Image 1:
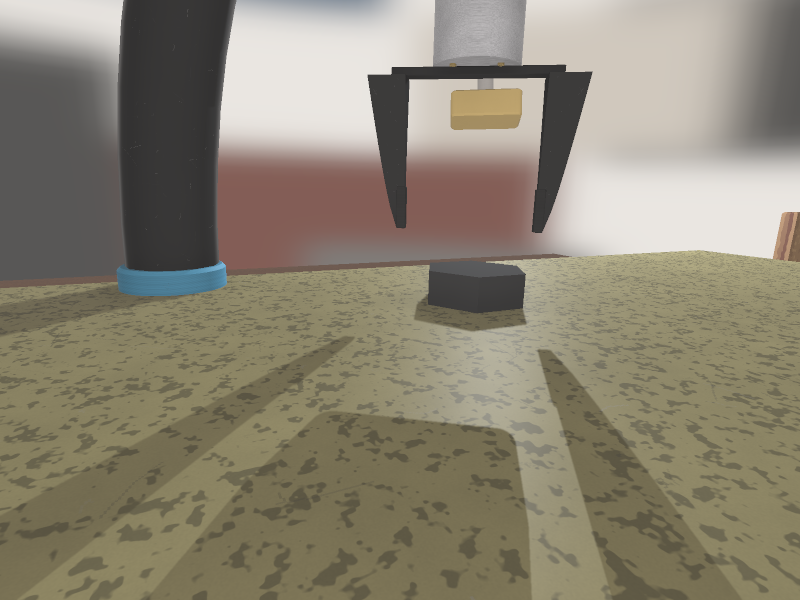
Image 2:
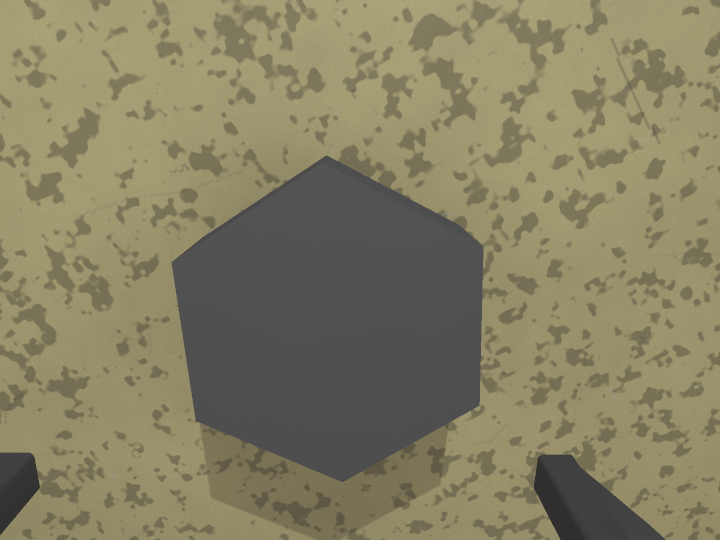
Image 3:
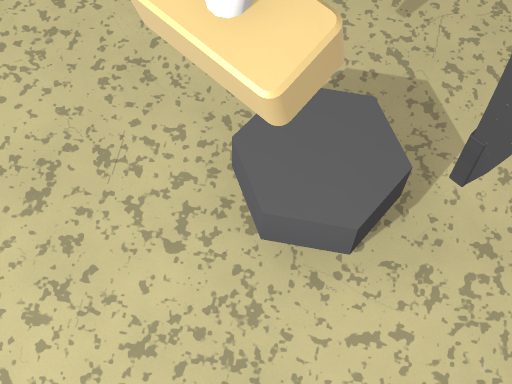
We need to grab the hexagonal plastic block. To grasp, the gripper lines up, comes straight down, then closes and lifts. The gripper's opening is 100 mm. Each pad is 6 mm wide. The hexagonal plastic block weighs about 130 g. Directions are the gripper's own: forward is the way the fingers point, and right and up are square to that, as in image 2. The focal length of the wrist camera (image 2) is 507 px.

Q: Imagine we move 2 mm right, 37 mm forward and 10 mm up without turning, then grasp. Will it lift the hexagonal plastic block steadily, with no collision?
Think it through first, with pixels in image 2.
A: Open fingertips: [122, 344] and [496, 348]
Their height above the table: 23 mm
Way in: clear.
The fingers overlap it by 5 mm from their tips.
Width at the pads: 76 mm
Once gripped, the pads press on it head-on.
Weight: about 130 g
Center of mass: [334, 317], 5 mm horizontally from the middle of where it's gripped
The pads can hold that.
Answer: Yes.
